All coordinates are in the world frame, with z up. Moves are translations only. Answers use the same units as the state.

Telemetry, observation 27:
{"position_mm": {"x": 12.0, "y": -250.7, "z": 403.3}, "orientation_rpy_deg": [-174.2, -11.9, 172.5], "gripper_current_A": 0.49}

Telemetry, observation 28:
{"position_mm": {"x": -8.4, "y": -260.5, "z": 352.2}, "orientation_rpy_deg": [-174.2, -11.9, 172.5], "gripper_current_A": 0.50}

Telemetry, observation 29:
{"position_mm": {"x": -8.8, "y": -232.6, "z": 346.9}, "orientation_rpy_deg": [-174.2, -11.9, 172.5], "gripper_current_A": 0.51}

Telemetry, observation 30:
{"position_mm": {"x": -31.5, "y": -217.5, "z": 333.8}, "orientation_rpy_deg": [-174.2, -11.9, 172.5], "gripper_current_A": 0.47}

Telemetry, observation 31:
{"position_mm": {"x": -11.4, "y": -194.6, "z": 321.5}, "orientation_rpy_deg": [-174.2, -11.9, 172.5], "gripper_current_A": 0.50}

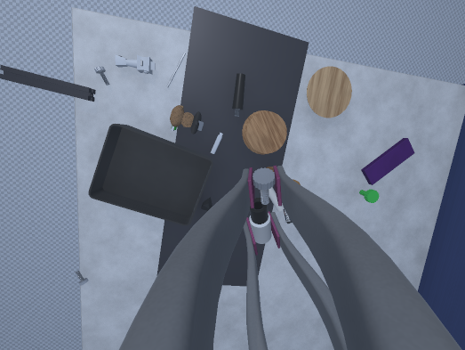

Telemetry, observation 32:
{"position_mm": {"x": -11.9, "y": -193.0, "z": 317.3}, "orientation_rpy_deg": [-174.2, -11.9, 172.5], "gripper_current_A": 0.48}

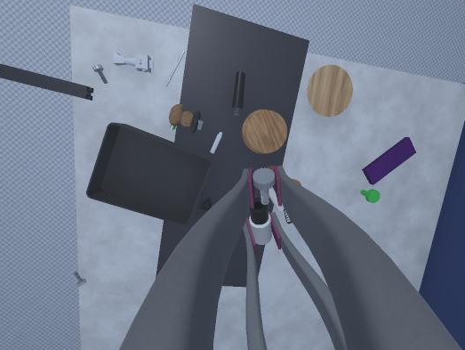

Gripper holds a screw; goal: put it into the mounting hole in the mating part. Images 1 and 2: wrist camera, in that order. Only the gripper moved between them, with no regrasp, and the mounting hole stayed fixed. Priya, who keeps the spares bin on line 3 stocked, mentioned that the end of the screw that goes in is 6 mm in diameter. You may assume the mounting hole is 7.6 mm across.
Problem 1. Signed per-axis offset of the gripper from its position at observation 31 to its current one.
{"x": -0.5, "y": 1.6, "z": -4.2}

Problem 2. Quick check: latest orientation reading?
[-174.2, -11.9, 172.5]
